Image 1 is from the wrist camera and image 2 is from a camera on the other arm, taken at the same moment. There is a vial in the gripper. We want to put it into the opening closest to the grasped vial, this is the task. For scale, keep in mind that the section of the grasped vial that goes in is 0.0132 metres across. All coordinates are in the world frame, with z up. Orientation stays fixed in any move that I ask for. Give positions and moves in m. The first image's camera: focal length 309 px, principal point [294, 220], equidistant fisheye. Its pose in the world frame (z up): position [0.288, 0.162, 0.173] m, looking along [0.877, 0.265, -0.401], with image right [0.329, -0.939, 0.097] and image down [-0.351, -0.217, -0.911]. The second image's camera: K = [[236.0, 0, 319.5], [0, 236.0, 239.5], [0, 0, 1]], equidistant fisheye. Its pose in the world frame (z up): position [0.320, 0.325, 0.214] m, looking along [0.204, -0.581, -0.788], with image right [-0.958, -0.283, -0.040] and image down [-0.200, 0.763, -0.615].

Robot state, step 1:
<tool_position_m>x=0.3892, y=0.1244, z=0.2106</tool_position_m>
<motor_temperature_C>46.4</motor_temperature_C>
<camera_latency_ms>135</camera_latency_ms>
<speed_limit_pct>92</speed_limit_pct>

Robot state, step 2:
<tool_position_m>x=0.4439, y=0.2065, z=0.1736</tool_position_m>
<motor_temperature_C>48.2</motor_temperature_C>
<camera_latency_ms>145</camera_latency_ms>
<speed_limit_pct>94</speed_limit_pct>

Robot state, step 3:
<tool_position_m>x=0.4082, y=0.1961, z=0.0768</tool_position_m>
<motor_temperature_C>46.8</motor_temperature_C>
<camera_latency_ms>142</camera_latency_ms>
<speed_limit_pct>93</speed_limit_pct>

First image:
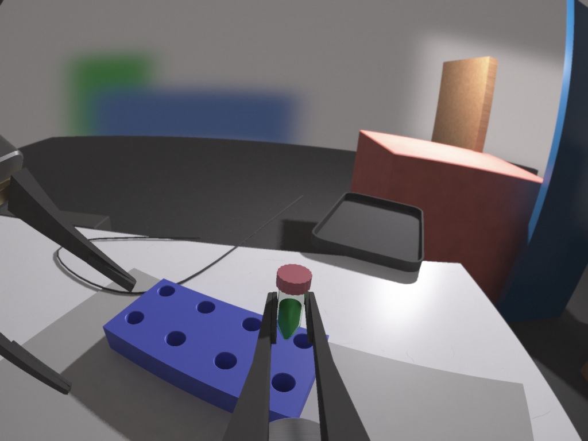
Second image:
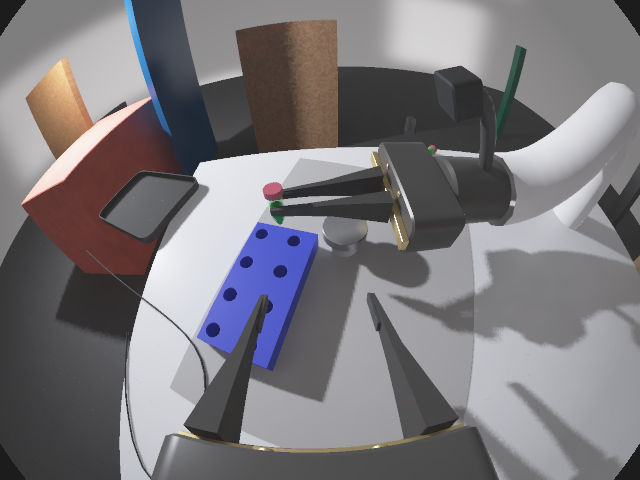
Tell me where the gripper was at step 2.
x=0.4439, y=0.2065, z=0.1736

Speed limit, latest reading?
93%

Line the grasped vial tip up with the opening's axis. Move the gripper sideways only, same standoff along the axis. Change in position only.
x=-0.0086, y=-0.0039, z=0.0000
